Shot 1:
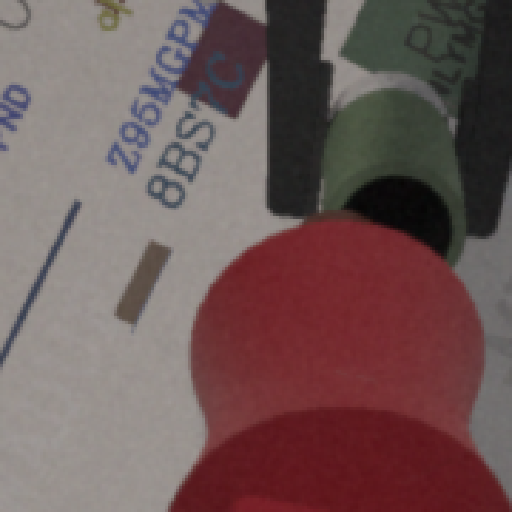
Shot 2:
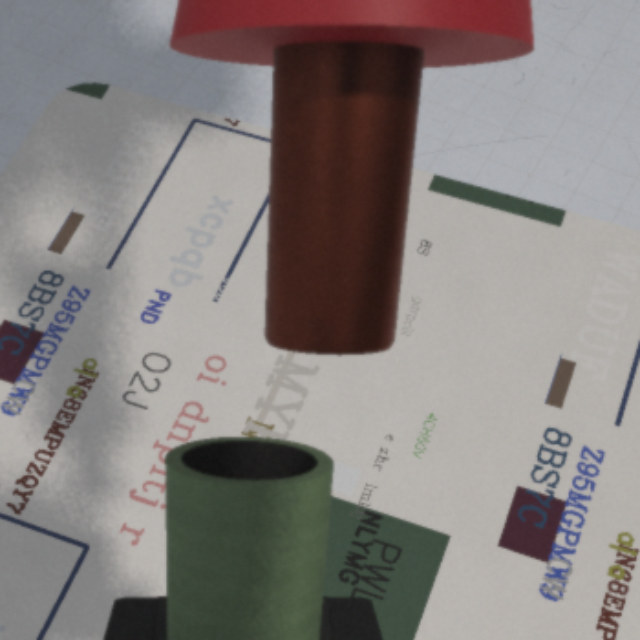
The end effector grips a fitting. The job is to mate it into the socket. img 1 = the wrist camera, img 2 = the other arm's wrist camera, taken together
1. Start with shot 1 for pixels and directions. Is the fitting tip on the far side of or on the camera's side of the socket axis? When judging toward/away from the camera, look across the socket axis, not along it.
Camera's side

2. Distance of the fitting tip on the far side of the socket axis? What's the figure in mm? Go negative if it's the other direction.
-2

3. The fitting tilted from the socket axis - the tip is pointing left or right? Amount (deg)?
0.5 degrees left
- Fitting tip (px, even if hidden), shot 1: (335, 261)
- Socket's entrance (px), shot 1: (394, 233)
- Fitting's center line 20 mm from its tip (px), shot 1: (336, 358)
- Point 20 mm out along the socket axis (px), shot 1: (400, 320)
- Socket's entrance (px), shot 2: (249, 459)
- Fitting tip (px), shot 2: (328, 343)
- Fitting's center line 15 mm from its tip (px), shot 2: (342, 144)
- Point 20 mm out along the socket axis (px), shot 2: (257, 221)
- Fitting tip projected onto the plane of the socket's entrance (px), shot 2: (319, 464)
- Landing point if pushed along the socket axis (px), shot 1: (335, 217)
